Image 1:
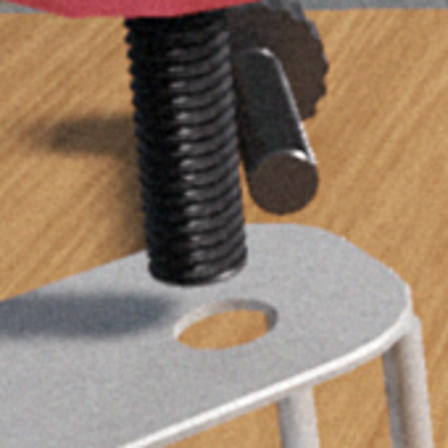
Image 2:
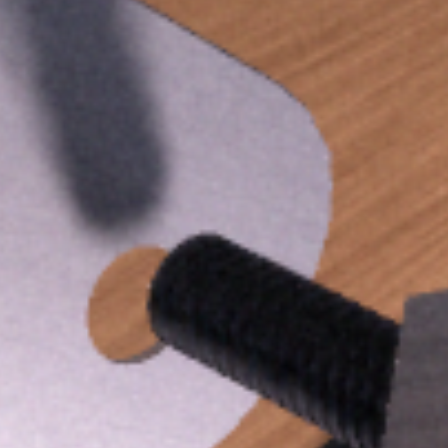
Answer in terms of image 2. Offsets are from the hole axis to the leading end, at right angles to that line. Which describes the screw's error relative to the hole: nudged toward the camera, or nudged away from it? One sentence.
It's nudged toward the camera.
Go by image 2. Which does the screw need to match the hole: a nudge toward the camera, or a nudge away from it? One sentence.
It needs a nudge away from the camera.
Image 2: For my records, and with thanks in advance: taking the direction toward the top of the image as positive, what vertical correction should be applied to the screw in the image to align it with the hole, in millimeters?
-4 mm
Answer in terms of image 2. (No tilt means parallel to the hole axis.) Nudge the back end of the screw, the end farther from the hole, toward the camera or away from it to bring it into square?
Toward the camera
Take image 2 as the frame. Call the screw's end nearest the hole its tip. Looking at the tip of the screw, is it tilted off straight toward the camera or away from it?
Toward
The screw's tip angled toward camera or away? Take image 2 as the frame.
toward
